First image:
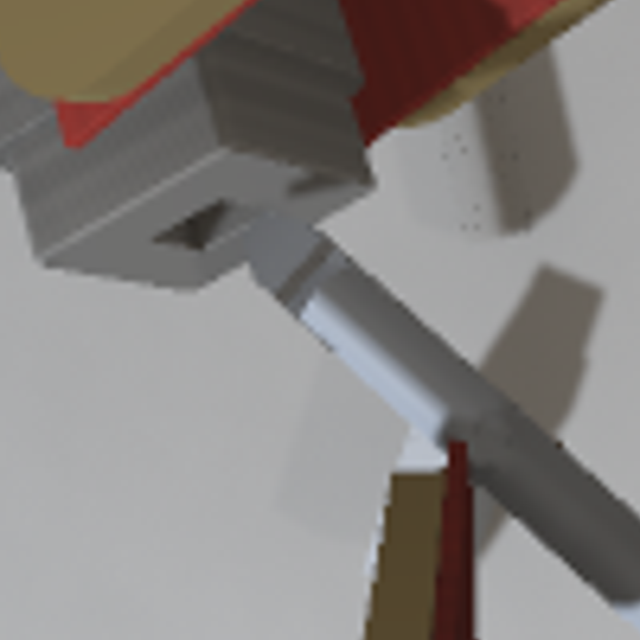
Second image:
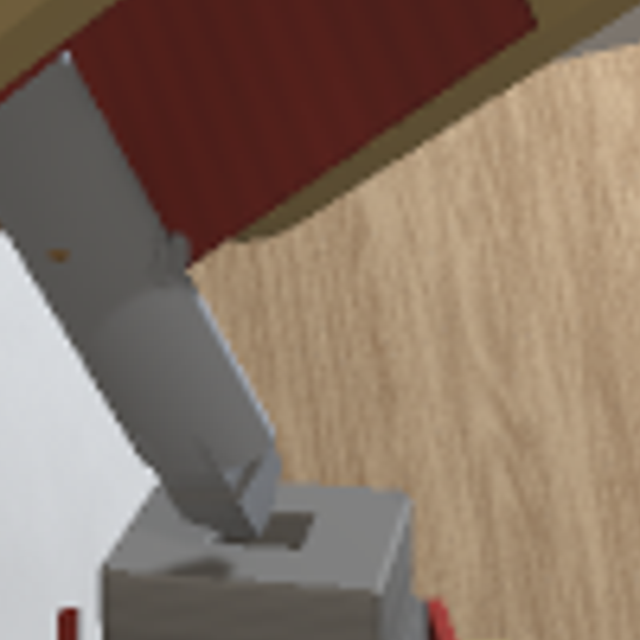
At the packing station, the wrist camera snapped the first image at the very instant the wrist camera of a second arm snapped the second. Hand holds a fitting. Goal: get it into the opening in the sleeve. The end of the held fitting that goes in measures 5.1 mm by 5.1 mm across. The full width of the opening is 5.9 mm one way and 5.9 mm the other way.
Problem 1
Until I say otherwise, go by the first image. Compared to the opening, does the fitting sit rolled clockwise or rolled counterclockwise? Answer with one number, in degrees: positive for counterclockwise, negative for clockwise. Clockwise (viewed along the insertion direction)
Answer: -19
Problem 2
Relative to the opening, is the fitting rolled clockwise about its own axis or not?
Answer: Yes
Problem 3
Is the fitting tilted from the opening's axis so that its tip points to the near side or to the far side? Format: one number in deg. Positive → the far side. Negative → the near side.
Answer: -5
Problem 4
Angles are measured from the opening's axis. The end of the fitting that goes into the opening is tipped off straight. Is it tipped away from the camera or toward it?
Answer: toward
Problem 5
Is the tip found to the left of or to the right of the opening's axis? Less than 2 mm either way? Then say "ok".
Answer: Right
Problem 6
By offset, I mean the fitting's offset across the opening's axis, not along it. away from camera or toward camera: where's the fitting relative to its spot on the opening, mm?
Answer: toward camera, 1.7 mm
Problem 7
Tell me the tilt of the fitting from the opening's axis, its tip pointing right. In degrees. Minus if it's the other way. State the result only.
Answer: -30
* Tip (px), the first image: [255, 225]
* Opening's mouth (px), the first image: [212, 226]
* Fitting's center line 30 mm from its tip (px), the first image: [587, 526]
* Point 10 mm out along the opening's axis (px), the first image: [251, 360]
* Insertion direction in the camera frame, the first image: [-0.34, -0.84, 0.42]
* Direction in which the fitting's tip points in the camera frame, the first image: [-0.75, -0.63, 0.20]
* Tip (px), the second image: [251, 524]
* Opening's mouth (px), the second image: [261, 528]
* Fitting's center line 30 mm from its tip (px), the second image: [42, 158]
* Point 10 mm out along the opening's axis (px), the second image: [260, 381]
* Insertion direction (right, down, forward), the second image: [0.02, 0.98, 0.20]
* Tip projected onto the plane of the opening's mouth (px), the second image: [252, 547]
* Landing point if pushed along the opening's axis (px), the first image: [249, 205]
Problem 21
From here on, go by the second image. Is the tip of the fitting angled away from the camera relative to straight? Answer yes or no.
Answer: yes
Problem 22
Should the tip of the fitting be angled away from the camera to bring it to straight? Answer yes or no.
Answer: no
